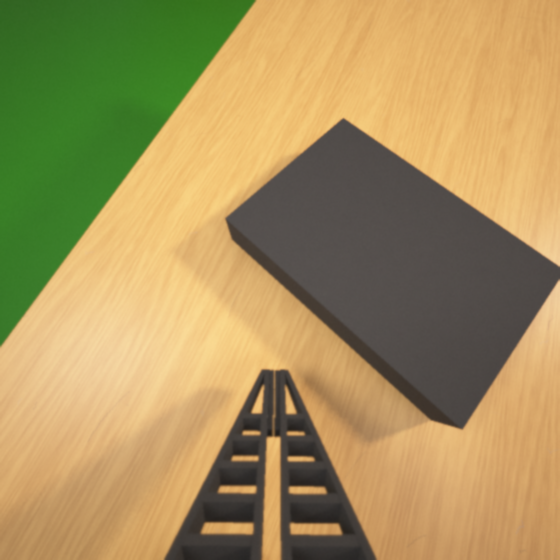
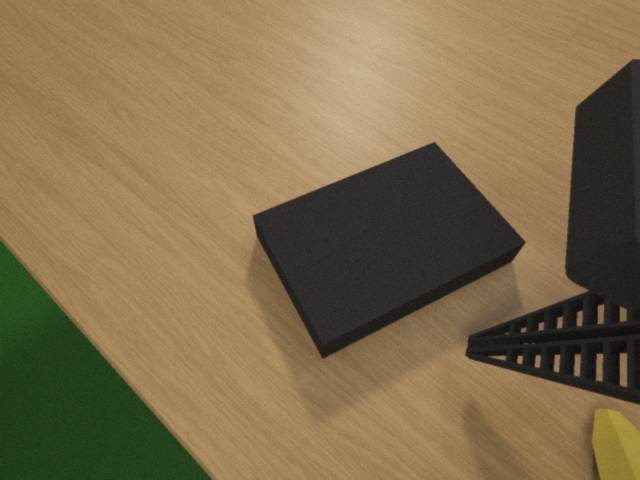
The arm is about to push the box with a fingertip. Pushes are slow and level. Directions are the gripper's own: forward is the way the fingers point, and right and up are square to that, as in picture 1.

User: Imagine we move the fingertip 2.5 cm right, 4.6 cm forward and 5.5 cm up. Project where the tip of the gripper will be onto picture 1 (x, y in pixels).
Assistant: (325, 228)

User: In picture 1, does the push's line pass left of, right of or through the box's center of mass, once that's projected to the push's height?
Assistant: Left of it

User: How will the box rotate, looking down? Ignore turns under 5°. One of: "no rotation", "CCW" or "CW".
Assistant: CW

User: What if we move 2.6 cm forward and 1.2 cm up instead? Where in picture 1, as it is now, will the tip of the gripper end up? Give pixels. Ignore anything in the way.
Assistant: (275, 318)

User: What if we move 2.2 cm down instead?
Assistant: (274, 412)

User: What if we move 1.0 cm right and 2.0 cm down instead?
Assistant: (295, 409)

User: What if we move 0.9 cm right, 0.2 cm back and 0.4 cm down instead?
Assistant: (296, 385)
